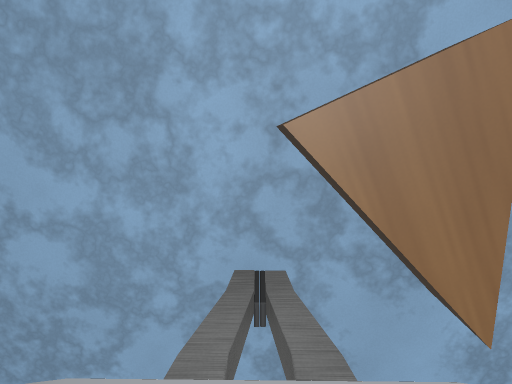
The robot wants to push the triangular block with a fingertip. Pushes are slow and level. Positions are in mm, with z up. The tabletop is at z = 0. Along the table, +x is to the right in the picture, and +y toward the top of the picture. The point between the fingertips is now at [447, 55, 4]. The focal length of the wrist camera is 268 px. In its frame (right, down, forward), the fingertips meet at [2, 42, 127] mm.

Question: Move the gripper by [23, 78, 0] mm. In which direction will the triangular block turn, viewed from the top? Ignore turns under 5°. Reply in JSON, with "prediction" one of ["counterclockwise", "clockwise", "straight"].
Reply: {"prediction": "clockwise"}
